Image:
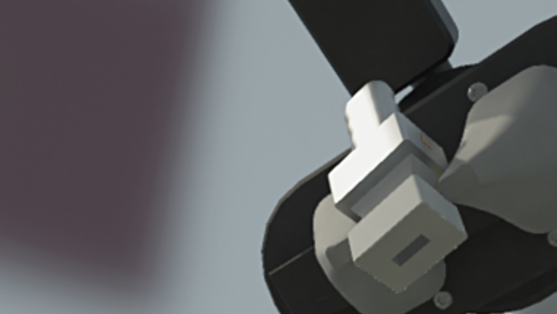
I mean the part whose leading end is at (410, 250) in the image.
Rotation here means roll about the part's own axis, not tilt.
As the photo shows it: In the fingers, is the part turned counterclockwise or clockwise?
Counterclockwise
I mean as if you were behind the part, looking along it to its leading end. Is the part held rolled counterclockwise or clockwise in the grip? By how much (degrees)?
9° clockwise
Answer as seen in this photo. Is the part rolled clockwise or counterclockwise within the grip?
Counterclockwise
